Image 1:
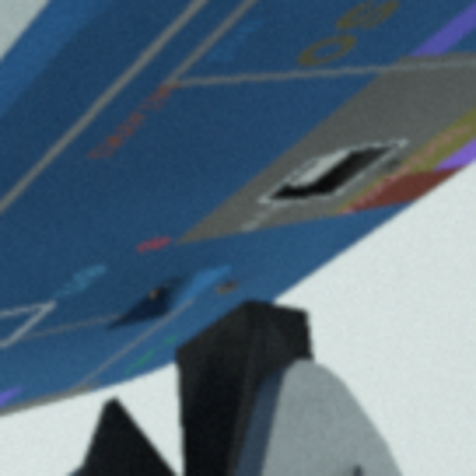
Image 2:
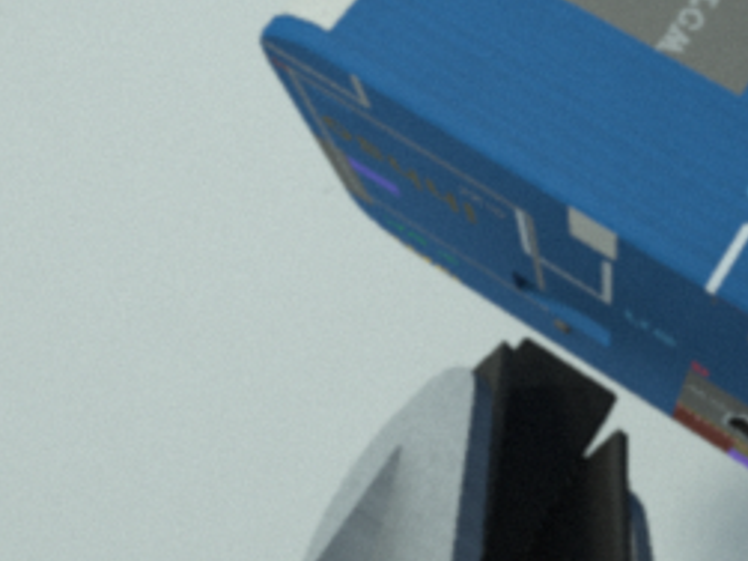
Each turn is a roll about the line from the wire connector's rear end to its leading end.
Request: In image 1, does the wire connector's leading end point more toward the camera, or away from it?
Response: Away

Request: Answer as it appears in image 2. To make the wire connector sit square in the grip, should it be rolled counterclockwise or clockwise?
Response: Clockwise

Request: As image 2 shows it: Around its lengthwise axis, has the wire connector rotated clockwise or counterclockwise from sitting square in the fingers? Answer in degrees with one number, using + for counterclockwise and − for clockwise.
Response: 25

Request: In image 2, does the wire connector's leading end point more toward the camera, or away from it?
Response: Away
